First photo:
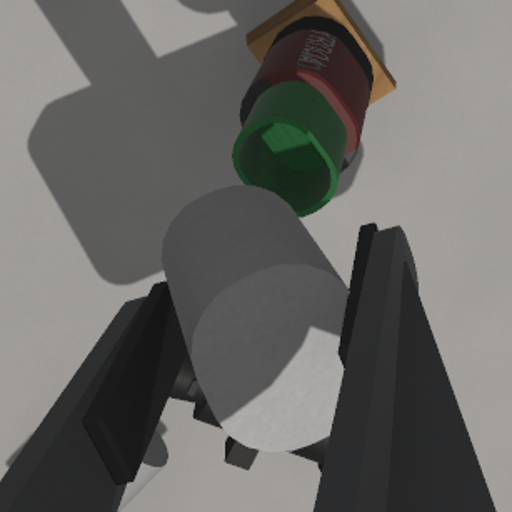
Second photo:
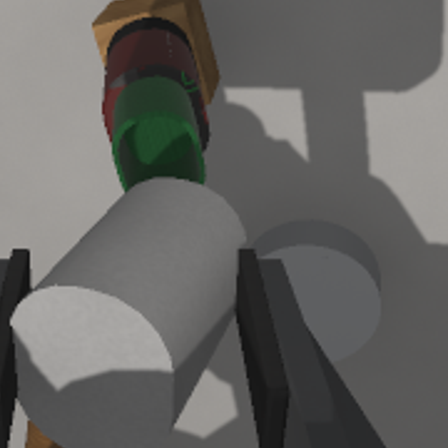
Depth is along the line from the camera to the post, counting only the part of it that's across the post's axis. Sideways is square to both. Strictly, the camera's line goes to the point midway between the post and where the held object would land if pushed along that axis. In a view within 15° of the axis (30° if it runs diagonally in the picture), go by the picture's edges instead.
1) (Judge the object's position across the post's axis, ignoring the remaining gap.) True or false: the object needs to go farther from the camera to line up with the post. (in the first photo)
False

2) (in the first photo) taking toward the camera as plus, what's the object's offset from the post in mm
-1.2 mm

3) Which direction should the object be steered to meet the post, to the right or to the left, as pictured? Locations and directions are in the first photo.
It should be steered to the right.

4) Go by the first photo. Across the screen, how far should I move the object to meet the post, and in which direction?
1.3 mm to the right

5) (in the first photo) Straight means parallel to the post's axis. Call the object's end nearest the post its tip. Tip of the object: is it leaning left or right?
Left.

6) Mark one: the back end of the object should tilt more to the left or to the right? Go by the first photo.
left

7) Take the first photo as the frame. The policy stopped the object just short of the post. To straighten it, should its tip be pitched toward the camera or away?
Its tip should be pitched toward the camera.

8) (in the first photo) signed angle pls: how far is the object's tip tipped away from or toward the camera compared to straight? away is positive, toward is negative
+13°

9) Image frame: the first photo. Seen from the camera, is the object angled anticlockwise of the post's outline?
No
